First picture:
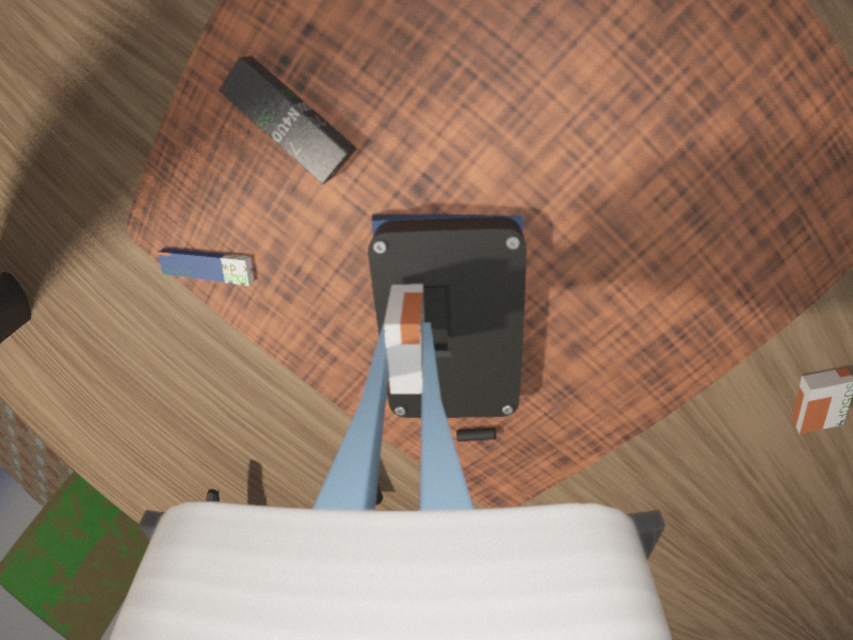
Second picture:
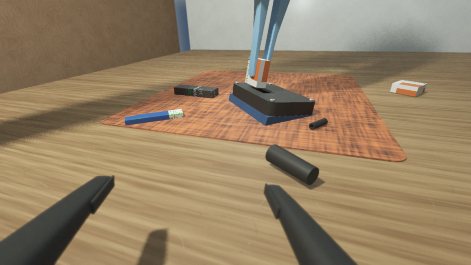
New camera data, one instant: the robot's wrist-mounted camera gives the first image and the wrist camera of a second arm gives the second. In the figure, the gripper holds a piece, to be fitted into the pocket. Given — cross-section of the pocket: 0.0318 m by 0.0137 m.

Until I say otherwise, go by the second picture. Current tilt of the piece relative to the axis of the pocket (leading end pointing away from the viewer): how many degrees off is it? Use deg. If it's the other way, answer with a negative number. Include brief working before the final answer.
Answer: If it were straight, the piece would be seen about 80° from end-on
It's seen about 82° from end-on
Its tail end leans 82 - 80 = 2° away from the viewer, so its leading end points toward the viewer
Final answer: -2

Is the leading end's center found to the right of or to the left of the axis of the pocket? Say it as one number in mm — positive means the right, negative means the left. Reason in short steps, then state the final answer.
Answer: Leading end at [254, 85], pocket at [262, 89]
Gap along the axis ≈ 4.1 mm
Pushed straight in, it lands at [254, 88]
Its miss has a component of 8.1 px to the left
Scale that way ≈ 0.81 px/mm
Offset = 8.1 / 0.81 = 10.0 mm
Final answer: -10.0

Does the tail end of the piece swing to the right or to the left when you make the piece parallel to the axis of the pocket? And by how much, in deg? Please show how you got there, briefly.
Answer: Leading end at [254, 85]
30 mm back along its center line: [259, 60]
If it were straight, that would be at [258, 60]
The difference has a component of 0.9 px to the right
At about 0.85 px/mm, that's 0.9 / 0.85 = 1.1 mm
Its tail end leans asin(1.1 / 30) = 2° that way, so its leading end points to the left
Final answer: Left, 2 degrees
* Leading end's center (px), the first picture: [409, 317]
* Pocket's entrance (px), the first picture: [430, 323]
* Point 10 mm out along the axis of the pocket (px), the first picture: [429, 335]
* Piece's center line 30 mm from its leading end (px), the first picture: [404, 358]
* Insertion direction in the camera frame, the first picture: [0.07, -0.51, 0.85]
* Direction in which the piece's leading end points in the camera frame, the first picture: [0.02, -0.51, 0.86]
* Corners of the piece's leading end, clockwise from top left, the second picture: [244, 82], [253, 83], [265, 88], [256, 87]
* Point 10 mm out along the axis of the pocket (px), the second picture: [263, 81]
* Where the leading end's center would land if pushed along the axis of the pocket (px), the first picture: [410, 312]
